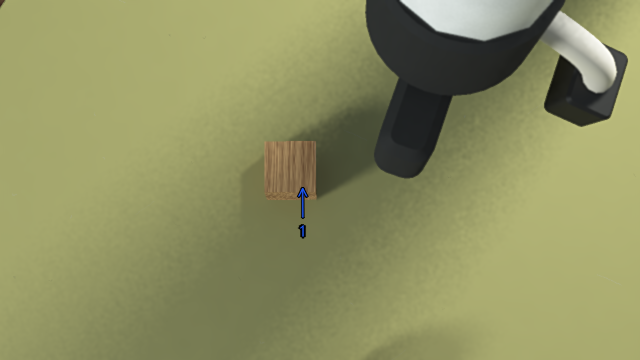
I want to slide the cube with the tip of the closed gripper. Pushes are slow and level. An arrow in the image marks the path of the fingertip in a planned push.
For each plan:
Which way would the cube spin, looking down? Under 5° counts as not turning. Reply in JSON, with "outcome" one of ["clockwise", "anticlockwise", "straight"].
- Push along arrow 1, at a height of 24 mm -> {"outcome": "anticlockwise"}
